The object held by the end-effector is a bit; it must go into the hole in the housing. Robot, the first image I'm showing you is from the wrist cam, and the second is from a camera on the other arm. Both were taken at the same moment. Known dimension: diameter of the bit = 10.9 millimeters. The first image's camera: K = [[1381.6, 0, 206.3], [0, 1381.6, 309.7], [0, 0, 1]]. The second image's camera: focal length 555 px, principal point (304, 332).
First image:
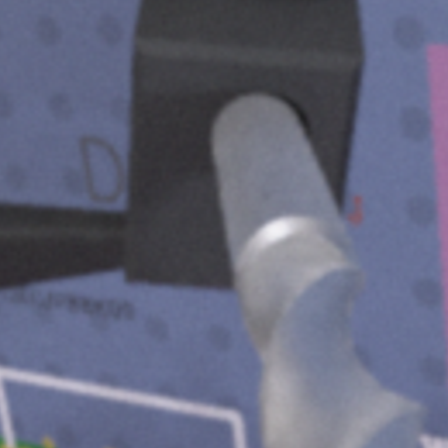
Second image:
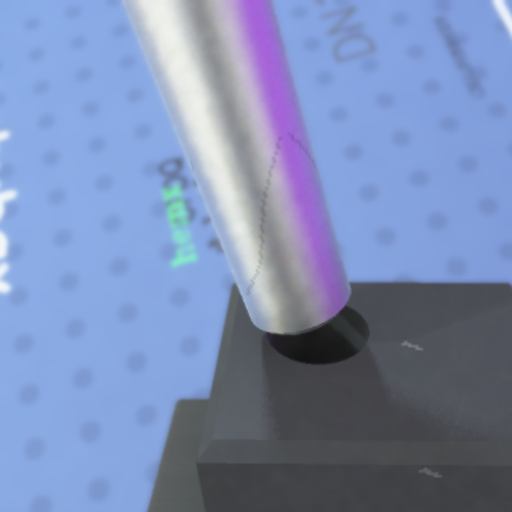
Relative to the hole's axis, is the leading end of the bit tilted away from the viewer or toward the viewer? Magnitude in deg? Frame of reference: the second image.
3° toward
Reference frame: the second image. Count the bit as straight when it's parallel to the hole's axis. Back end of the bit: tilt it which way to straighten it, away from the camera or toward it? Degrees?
Toward the camera, 3°
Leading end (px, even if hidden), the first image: (256, 136)
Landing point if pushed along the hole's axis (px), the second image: (302, 336)
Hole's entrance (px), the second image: (317, 329)
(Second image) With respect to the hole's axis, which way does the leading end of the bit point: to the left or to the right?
Right
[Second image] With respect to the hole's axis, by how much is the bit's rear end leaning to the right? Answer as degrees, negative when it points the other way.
-16
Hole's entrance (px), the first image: (265, 134)
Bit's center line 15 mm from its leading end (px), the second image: (257, 175)
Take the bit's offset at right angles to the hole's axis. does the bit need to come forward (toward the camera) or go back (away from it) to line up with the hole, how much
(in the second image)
back, 1.3 mm
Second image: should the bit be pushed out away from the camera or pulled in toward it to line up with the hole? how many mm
pushed out away from the camera, 1.3 mm
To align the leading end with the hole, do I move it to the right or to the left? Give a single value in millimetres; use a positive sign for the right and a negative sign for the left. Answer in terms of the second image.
1.6
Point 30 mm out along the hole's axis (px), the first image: (263, 268)
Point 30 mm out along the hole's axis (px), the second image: (323, 29)
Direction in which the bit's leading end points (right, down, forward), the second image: [0.27, 0.78, 0.56]
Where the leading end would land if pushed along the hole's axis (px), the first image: (256, 122)
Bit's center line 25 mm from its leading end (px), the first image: (272, 191)
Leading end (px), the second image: (302, 309)
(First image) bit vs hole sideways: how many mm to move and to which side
1.1 mm, right
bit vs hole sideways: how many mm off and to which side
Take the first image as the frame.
1.1 mm, left
